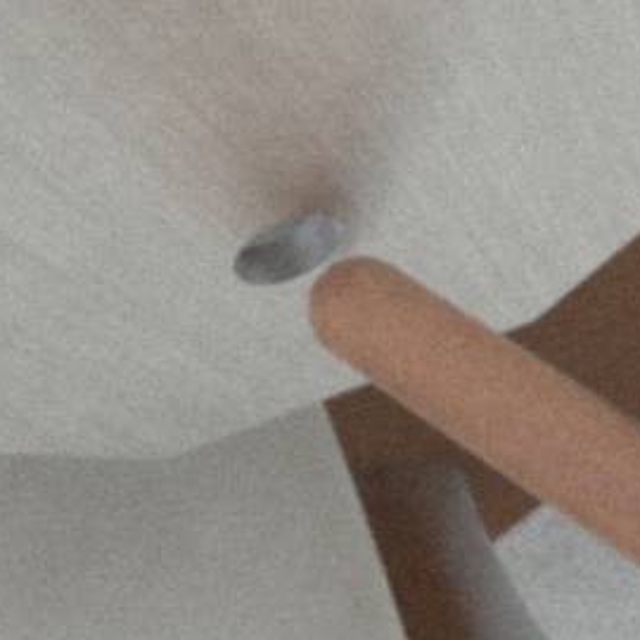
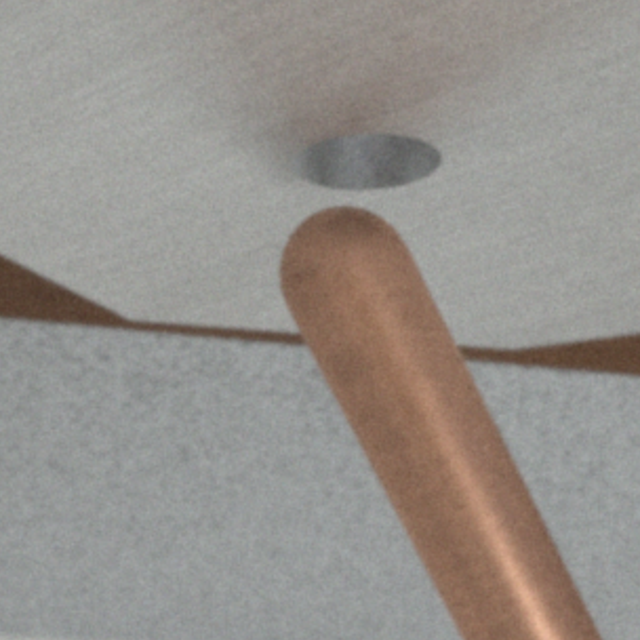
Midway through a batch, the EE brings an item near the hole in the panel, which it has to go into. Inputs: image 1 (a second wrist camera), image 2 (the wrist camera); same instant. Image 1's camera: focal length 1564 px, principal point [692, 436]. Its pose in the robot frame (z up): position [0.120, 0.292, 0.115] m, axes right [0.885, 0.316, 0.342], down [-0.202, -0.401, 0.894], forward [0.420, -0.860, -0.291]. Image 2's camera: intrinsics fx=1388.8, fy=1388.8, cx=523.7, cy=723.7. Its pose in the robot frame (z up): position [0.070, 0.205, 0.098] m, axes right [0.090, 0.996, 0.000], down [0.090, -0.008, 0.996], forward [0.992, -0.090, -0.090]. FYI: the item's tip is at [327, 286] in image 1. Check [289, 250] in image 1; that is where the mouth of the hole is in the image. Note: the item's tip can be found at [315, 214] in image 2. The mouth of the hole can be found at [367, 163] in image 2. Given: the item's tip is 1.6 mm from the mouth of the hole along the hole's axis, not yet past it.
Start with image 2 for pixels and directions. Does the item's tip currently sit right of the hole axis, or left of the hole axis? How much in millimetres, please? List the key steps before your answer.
Tip at [315, 214], hole at [367, 163]
Gap along the axis ≈ 1.6 mm
Pushed straight in, it lands at [312, 187]
Its miss has a component of 56.7 px left
Scale that way ≈ 17.4 px/mm
Offset = 56.7 / 17.4 = 3.3 mm
=> left, 3.3 mm

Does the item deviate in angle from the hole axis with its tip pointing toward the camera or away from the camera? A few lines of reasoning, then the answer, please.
If it were straight, the item would be seen about 71° from end-on
It's seen about 85° from end-on
Its back end leans 85 - 71 = 14° away from the camera, so its tip points toward the camera
=> toward

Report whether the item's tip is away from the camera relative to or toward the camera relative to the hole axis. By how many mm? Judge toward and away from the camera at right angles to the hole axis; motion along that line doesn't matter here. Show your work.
Image 2: tip at [315, 214], hole at [367, 163]
Image 1: tip at [327, 286], hole at [289, 250]
Let g be the gap along the axis, d the offset away from image 2's camera, and s the offset to the right in image 2
s ≈ -3.3 mm
In image 2 it looks 2.6 mm out along the axis: 0.94 g + 0.35 d + 0.01 s = 2.6
In image 1 it looks 1.3 mm across the axis (right is positive): 0.88 d + 0.48 s = 1.3
Solving: g = 1.6 mm, d = 3.3 mm
=> away, 3.3 mm

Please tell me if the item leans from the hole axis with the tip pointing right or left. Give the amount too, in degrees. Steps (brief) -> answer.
Tip at [315, 214]
20 mm back along its center line: [469, 516]
If it were straight, that would be at [344, 553]
The difference has a component of 130.2 px right
At about 16.37 px/mm, that's 130.2 / 16.37 = 8.0 mm
Its back end leans asin(8.0 / 20) = 24° that way, so its tip points left
=> left, 24°
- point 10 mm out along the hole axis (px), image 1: [345, 361]
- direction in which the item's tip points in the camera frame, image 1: [-0.77, -0.49, 0.42]
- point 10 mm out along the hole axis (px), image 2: [382, 340]
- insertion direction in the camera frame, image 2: [-0.08, -1.00, -0.03]
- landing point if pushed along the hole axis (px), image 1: [318, 269]

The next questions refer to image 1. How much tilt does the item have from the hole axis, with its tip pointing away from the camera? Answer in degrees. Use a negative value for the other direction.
15

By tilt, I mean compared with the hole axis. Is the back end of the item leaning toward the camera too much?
Yes

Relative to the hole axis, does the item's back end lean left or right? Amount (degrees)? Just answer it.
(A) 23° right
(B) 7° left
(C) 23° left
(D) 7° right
A

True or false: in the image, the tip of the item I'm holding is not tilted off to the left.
False
